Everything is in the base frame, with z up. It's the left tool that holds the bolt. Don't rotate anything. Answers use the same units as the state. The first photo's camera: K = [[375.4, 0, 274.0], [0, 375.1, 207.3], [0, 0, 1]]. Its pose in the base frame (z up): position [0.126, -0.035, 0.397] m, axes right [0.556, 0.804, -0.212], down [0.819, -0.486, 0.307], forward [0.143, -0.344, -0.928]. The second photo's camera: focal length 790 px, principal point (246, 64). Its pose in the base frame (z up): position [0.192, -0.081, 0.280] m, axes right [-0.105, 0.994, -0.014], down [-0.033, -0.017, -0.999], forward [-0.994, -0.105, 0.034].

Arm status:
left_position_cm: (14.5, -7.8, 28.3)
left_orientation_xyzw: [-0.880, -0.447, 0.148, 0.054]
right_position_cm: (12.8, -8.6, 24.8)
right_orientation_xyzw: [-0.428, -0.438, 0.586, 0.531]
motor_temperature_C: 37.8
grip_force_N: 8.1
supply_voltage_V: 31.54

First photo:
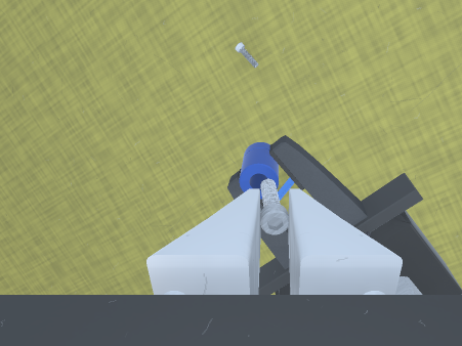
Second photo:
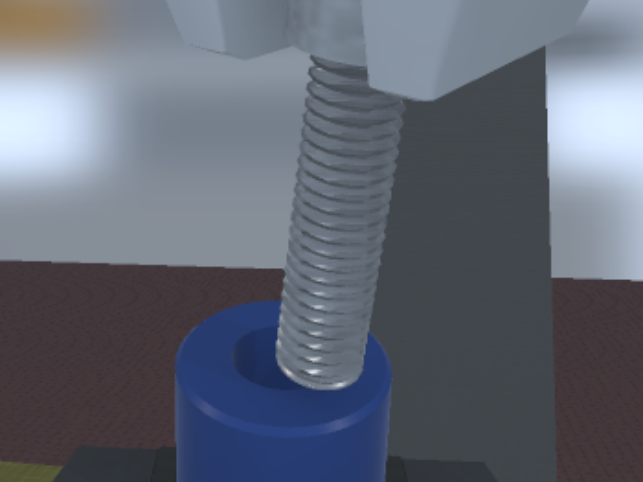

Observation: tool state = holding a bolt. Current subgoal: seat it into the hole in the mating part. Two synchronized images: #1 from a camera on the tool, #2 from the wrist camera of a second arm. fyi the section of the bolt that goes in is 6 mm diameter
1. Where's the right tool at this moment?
(12.8, -8.6, 24.8)
